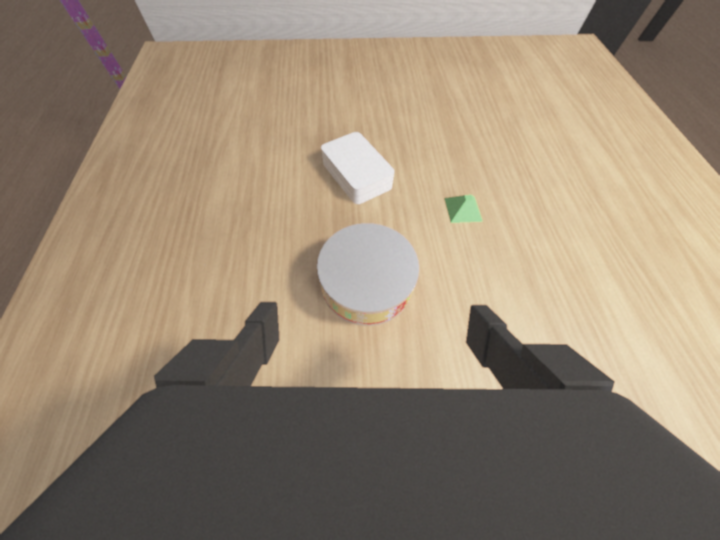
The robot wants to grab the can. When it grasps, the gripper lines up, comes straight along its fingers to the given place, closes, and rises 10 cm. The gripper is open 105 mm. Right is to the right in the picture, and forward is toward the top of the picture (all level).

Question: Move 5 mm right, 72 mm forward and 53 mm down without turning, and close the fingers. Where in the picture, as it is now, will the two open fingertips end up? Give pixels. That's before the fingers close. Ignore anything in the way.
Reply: (310, 258) and (437, 260)

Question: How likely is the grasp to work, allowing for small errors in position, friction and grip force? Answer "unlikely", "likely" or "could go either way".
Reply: could go either way

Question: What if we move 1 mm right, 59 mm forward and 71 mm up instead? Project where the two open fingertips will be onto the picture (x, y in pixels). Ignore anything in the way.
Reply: (263, 141) and (499, 146)

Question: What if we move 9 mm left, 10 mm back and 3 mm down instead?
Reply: (260, 340) and (451, 342)

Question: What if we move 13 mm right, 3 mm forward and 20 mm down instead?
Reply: (307, 328) and (477, 330)

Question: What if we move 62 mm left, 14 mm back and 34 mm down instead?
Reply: (189, 359) and (356, 361)
